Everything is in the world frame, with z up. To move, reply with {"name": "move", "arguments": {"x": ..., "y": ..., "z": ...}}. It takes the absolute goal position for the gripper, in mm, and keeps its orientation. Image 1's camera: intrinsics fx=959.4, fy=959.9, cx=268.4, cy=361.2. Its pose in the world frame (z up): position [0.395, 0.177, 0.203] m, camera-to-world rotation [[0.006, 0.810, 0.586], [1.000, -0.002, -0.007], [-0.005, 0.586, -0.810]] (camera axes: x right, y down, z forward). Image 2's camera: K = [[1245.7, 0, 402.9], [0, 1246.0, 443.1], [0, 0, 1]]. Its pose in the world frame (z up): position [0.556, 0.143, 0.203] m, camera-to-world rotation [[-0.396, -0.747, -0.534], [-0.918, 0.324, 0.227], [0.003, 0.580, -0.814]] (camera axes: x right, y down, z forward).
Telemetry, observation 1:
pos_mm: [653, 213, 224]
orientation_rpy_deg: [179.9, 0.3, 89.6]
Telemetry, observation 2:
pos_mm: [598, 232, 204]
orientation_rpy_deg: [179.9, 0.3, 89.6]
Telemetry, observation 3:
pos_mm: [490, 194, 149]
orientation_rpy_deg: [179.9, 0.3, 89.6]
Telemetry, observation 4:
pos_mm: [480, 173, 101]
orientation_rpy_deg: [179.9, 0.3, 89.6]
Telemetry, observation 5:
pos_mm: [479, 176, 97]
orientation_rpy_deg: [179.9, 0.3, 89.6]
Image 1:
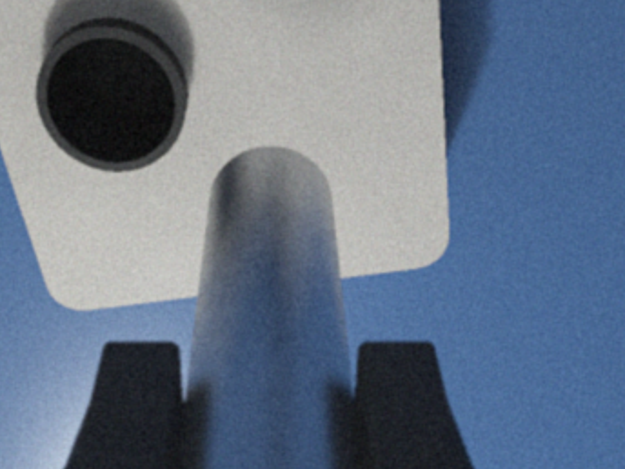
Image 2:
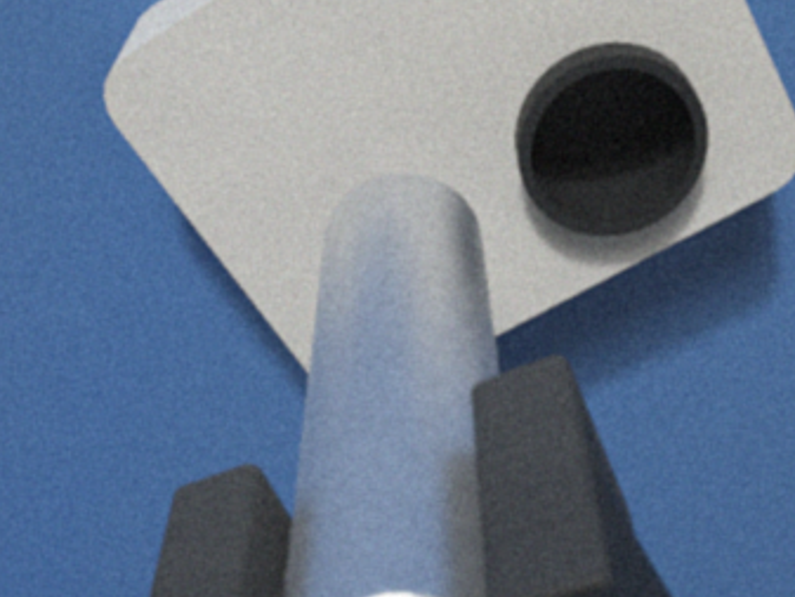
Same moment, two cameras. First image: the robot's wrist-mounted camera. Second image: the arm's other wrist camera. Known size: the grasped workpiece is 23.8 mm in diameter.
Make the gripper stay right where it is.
{"name": "move", "arguments": {"x": 479, "y": 176, "z": 97}}
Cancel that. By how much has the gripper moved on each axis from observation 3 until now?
[-11, -18, -52]
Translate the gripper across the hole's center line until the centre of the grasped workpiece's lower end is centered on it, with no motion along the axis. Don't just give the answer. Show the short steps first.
Now at [479, 176, 97]
Move by [-10, -34, 0]
x: 479 - 10 = 469
y: 176 - 34 = 142
z: 97 + 0 = 97
Answer: {"name": "move", "arguments": {"x": 469, "y": 142, "z": 97}}
